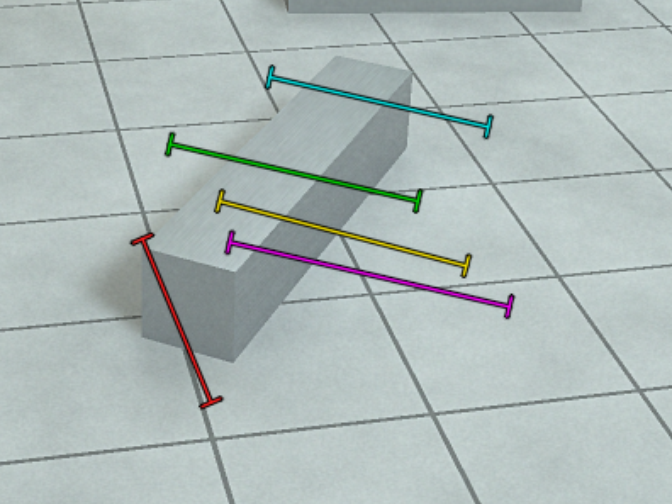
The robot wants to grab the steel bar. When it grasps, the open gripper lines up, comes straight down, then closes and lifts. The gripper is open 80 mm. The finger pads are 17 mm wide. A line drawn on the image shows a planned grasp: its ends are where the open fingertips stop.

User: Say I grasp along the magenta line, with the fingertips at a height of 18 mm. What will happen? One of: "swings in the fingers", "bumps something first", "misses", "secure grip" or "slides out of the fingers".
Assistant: bumps something first
